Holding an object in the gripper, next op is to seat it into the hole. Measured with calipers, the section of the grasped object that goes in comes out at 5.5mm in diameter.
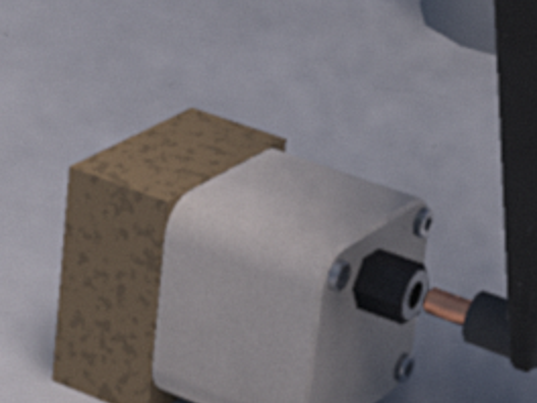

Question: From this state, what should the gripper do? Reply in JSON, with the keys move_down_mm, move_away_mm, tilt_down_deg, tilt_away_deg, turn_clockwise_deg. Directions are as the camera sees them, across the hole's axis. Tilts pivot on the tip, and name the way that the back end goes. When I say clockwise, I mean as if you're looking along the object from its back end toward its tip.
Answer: {"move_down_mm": 0.1, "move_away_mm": 0.0, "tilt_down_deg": 0, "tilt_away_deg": 0, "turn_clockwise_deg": 0}
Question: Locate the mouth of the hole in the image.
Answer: [415, 295]
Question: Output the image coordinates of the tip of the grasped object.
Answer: [427, 298]
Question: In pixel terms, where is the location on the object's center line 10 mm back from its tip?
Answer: [471, 314]
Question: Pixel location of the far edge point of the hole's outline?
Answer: [420, 297]
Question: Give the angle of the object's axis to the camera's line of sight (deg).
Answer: 67
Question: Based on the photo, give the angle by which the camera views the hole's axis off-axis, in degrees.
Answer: 67
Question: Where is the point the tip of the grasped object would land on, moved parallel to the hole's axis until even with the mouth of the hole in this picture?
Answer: [415, 294]
